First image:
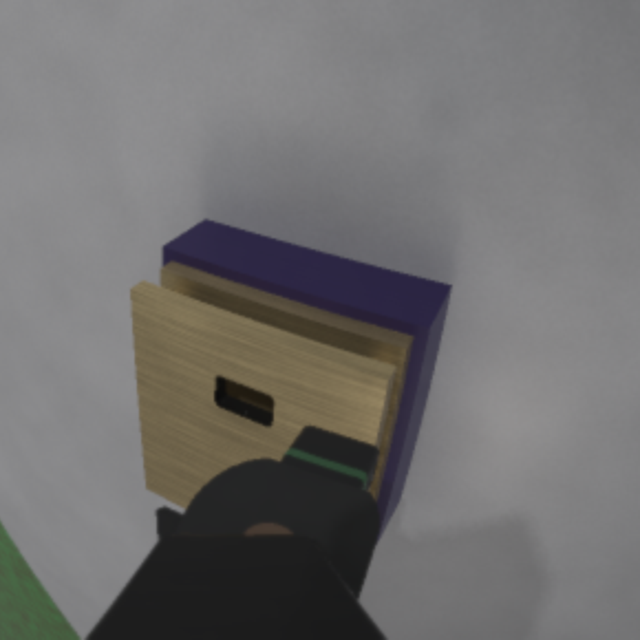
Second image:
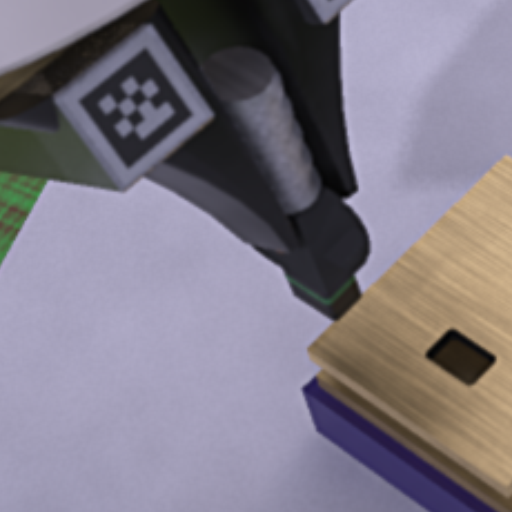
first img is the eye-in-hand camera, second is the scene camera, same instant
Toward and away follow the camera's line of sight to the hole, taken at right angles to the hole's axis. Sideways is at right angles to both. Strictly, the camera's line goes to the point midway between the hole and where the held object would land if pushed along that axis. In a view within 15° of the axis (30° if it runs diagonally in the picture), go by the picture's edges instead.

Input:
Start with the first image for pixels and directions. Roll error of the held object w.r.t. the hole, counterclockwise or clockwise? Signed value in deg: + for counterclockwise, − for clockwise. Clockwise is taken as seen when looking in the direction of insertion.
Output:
0
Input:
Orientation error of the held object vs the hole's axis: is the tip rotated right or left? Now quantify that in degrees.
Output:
Left, 2 degrees
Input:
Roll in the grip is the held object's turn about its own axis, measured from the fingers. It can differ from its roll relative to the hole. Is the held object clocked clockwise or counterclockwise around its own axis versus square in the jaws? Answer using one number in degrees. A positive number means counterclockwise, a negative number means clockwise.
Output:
0
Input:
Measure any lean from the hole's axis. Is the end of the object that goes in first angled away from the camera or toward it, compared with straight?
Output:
away
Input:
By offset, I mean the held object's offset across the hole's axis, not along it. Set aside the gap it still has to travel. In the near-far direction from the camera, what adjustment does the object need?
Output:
Move it farther from the camera.
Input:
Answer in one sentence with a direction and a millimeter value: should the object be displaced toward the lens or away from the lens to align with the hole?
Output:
It should be displaced 15.7 mm away from the lens.
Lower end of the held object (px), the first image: (339, 452)
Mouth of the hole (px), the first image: (243, 401)
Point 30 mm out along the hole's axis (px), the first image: (128, 518)
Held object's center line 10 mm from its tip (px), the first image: (310, 501)
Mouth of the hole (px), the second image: (461, 356)
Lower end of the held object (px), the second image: (328, 295)
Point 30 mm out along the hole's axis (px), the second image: (435, 254)
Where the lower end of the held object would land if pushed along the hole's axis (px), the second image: (339, 330)
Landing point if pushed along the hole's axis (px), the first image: (368, 406)
